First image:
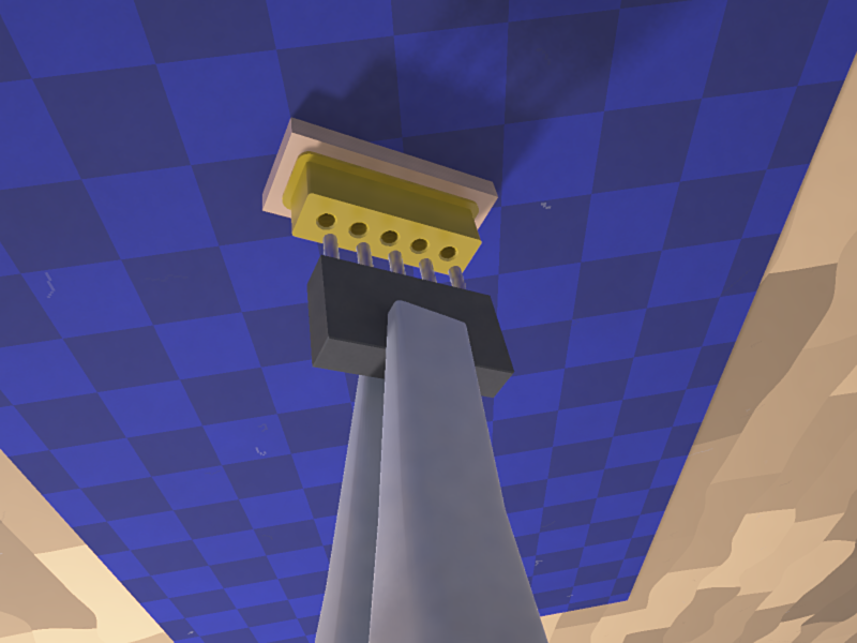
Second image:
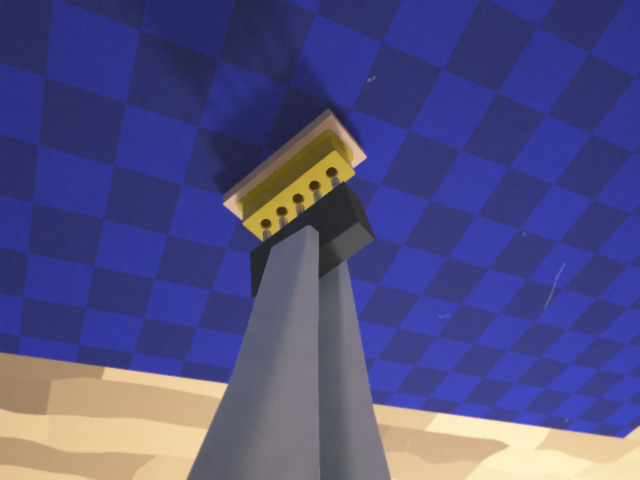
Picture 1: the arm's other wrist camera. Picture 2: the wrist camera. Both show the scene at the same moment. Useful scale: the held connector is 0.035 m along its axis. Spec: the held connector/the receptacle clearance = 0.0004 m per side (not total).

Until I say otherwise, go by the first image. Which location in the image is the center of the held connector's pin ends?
(394, 255)

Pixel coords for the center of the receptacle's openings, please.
(390, 238)

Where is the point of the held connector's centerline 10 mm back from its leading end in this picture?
(400, 284)

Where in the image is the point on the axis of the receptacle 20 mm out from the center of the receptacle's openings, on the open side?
(401, 296)

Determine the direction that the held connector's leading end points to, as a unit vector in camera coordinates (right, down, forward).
[-0.16, -0.72, 0.68]

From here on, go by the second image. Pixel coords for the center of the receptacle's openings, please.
(297, 198)

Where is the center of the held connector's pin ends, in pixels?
(299, 207)

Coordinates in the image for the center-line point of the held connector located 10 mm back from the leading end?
(303, 222)

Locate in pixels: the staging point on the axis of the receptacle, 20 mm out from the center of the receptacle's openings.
(304, 229)

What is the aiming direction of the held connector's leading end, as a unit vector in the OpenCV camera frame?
[-0.14, -0.59, 0.80]

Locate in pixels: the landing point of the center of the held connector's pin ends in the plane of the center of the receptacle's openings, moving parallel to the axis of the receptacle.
(298, 198)

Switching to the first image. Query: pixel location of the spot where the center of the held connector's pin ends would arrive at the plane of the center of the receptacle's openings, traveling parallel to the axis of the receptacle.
(391, 237)

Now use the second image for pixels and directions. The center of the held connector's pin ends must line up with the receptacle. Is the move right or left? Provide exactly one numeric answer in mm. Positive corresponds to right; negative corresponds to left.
0
